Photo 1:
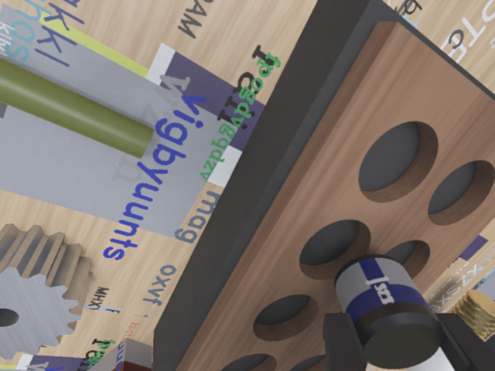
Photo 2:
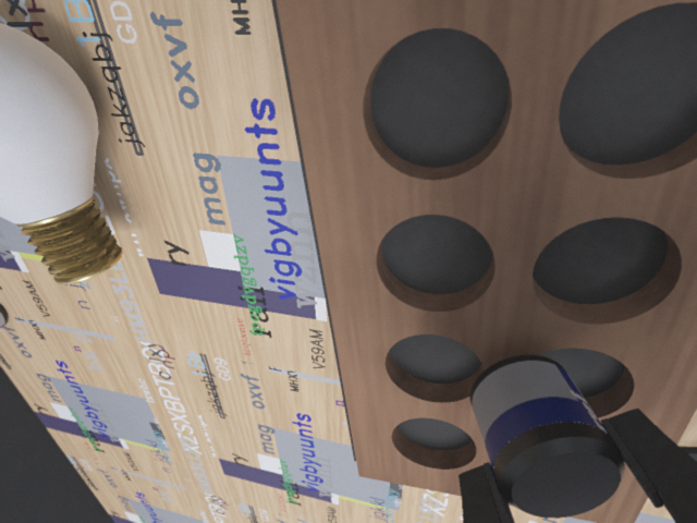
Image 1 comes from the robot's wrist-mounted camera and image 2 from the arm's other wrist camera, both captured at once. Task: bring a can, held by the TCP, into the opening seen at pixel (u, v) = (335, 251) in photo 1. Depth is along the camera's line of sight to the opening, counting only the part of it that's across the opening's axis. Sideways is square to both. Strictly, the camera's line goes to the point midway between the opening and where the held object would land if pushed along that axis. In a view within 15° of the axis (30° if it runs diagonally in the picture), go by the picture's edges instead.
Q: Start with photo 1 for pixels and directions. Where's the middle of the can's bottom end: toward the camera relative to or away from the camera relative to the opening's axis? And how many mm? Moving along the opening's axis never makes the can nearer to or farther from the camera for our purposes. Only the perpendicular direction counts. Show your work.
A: Photo 1: leading end at [367, 276], opening at [335, 251]
Photo 2: leading end at [516, 386], opening at [571, 386]
Let g be the gap along the axis, d the offset away from photo 1's camera, and s the offset to the right in photo 1
s ≈ 3.6 mm
In photo 1 it looks 14.0 mm out along the axis: 0.8 g + 0.59 d - 0.01 s = 14.0
In photo 2 it looks -1.1 mm out along the axis: 0.76 g - 0.46 d + 0.45 s = -1.1
Solving: g = 5.9 mm, d = 15.7 mm
So: away, 15.7 mm
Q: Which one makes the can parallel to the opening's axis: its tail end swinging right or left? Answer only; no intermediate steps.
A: right
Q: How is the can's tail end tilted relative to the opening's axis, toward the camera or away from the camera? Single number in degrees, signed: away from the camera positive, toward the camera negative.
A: -11
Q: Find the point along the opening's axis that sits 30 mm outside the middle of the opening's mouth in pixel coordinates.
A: [389, 322]
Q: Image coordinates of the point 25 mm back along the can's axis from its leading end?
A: [396, 337]
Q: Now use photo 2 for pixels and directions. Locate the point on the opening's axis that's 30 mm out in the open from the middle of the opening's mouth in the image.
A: [599, 495]
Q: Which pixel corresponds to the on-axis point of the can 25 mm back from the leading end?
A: [558, 472]
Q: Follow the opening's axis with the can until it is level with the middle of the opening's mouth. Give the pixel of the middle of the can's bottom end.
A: [514, 370]
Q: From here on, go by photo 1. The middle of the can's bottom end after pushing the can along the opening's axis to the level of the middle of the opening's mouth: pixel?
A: [358, 265]
